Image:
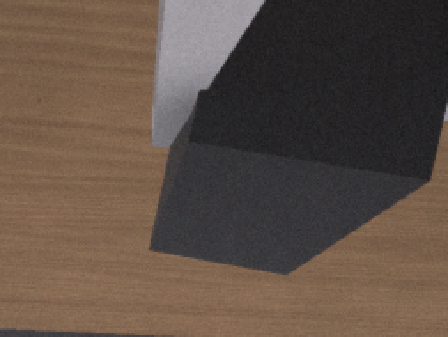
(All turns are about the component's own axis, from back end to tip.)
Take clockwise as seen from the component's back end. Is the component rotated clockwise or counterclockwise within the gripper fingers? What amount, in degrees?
clockwise, 12 degrees

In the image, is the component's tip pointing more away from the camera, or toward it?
away

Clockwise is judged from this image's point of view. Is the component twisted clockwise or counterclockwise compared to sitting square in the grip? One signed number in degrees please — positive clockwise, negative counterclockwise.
12

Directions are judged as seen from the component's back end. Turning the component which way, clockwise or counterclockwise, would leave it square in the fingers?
counterclockwise
